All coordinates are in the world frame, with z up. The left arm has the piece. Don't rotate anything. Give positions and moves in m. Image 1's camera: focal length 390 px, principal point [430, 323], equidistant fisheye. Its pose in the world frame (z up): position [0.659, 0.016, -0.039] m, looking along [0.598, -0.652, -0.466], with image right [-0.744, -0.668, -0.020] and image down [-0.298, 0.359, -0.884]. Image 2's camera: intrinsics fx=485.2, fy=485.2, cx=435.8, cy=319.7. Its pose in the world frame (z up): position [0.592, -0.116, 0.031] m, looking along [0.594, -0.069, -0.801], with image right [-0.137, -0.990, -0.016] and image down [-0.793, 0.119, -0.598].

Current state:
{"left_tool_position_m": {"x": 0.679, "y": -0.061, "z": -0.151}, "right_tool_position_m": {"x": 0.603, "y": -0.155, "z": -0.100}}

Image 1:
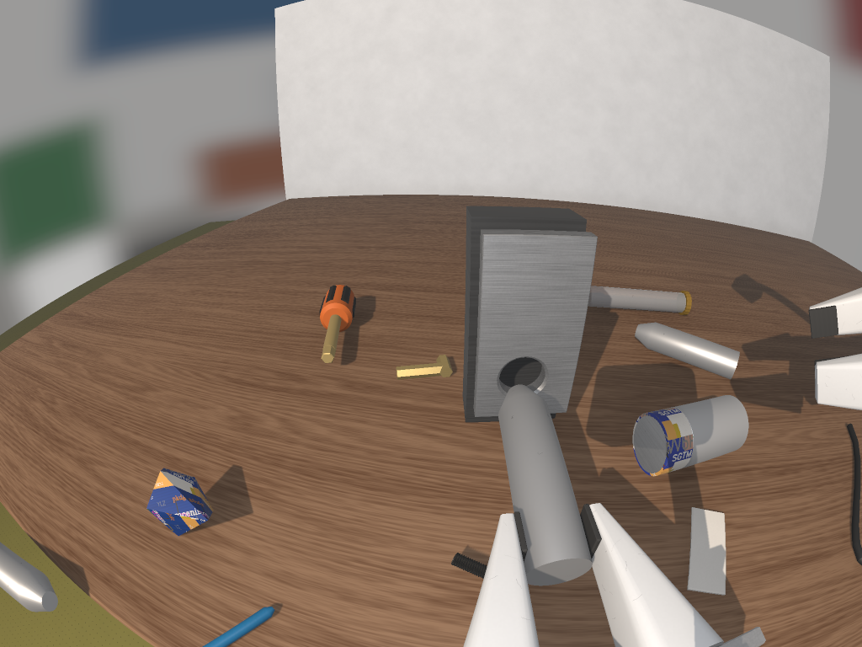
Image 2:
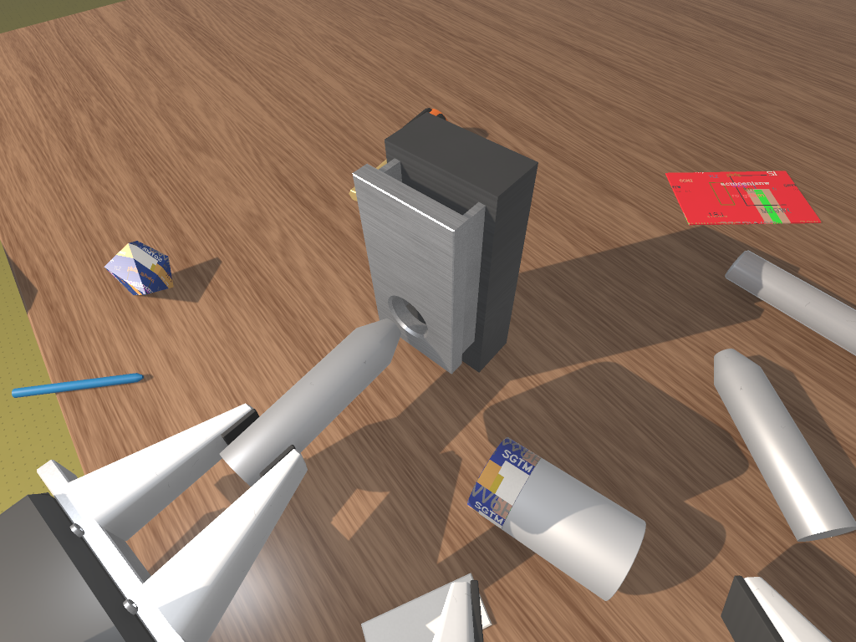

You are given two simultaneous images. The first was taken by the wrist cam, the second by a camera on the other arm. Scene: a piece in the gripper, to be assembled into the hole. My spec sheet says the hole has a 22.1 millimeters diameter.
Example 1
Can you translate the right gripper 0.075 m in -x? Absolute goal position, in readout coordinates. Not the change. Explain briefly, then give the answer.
Now at {"x": 0.603, "y": -0.155, "z": -0.100}
Move by {"x": -0.075, "y": 0.000, "z": 0.000}
x: 0.603 - 0.075 = 0.528
y: -0.155 + 0.000 = -0.155
z: -0.100 + 0.000 = -0.100
So: {"x": 0.528, "y": -0.155, "z": -0.100}
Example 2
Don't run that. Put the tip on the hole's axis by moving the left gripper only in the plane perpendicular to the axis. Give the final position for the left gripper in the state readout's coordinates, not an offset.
{"x": 0.677, "y": -0.063, "z": -0.148}
